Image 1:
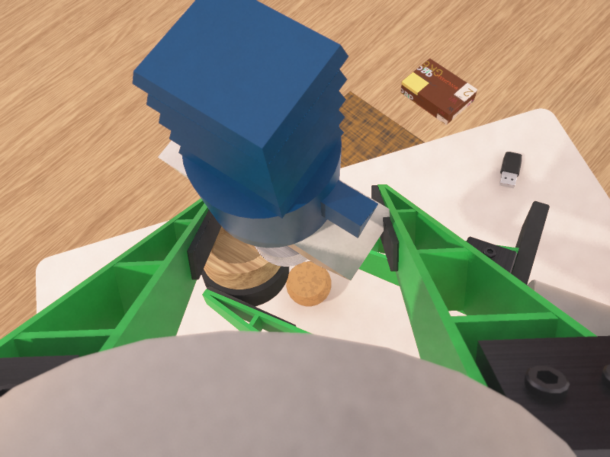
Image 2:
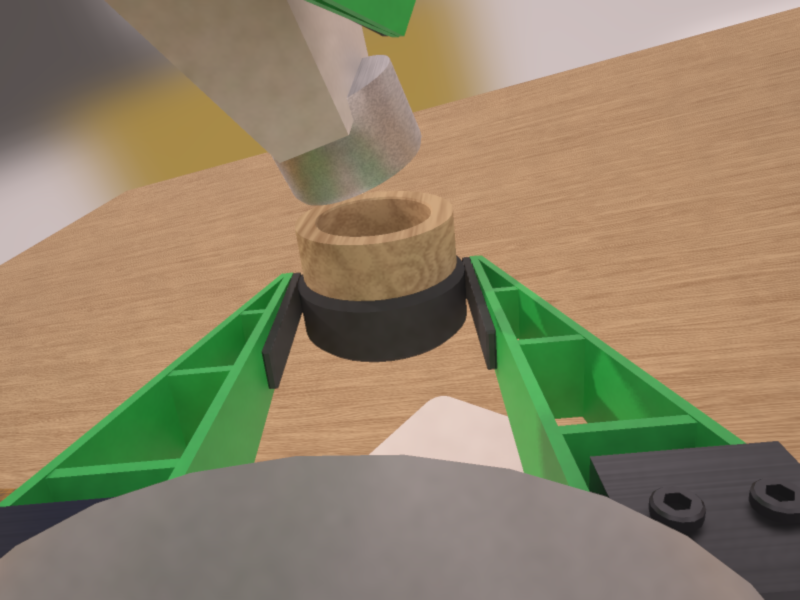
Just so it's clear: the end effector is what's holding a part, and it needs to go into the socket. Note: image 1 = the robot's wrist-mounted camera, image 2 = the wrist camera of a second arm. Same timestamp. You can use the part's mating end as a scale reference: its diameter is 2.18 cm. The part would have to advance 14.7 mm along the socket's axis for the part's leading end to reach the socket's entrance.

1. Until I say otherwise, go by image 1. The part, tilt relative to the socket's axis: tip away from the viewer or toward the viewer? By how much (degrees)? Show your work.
If it were straight, the part would be seen about 36° from end-on
It's seen about 17° from end-on
Its back end leans 36 - 17 = 19° toward the viewer, so its tip points away from the viewer
=> 19 degrees away
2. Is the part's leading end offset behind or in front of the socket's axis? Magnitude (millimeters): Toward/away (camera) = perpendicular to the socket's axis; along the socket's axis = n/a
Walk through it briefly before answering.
Image 1: tip at (287, 233), socket at (239, 236)
Image 2: tip at (359, 167), socket at (373, 215)
Let g be the gap along the axis, d the offset away from image 1's camera, and s the offset to the right in image 1
s ≈ 16.0 mm
In image 1 it looks -2.4 mm out along the axis: 0.59 g + 0.8 d - 0.06 s = -2.4
In image 2 it looks 7.5 mm out along the axis: 0.95 g + 0.18 d - 0.26 s = 7.5
Solving: g = 14.7 mm, d = -12.6 mm
=> 12.6 mm in front
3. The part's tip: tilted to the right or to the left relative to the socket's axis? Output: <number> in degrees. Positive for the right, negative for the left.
5
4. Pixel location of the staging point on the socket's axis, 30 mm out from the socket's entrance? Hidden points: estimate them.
(227, 179)
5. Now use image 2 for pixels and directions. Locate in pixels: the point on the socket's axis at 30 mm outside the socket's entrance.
(353, 50)
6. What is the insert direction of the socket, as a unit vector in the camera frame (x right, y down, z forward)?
[0.10, 0.89, 0.44]
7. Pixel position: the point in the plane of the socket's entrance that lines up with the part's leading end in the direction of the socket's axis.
(370, 254)
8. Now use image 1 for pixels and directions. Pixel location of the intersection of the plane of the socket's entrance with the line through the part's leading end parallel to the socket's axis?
(289, 258)
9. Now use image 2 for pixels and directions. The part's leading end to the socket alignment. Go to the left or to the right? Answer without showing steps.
Right
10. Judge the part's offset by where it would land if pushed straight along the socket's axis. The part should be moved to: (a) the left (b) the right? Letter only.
b
